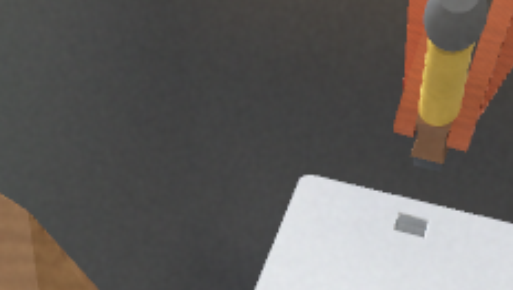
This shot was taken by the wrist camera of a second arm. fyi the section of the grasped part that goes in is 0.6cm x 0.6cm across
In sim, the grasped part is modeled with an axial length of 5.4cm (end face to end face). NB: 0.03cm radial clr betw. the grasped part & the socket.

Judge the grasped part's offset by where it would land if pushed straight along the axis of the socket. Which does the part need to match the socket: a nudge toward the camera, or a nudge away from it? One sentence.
It needs a nudge toward the camera.
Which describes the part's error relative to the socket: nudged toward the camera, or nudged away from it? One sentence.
It's nudged away from the camera.
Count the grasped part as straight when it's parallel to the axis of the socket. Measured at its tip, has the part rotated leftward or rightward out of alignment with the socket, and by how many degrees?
Rightward, 3°
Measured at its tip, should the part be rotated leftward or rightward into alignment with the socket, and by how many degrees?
Leftward, 3°
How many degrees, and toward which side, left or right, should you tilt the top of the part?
3 degrees, right
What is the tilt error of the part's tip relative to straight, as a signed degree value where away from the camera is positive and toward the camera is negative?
+26°
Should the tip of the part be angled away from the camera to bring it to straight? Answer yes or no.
no
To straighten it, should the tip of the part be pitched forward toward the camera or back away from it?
The tip should be pitched forward toward the camera.
